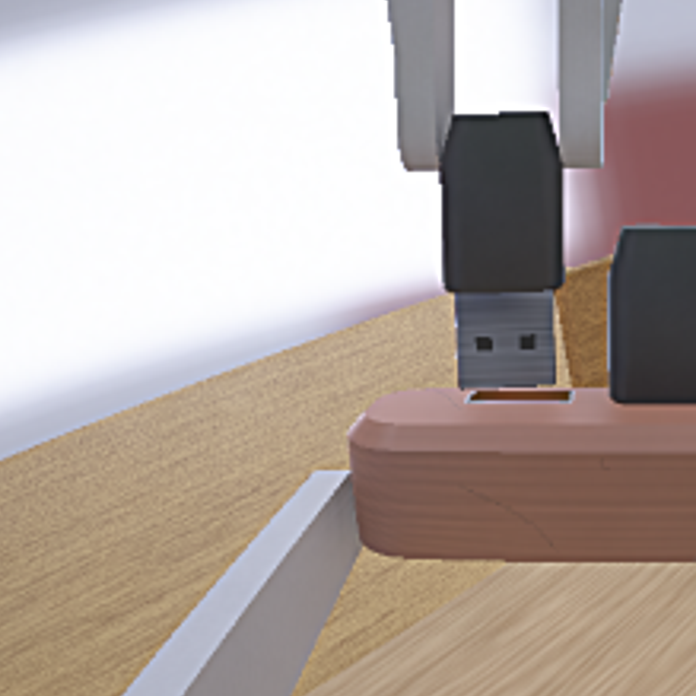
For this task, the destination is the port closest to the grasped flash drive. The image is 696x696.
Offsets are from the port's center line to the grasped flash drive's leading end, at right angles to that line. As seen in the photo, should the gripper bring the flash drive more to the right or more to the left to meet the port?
It should bring it more to the right.
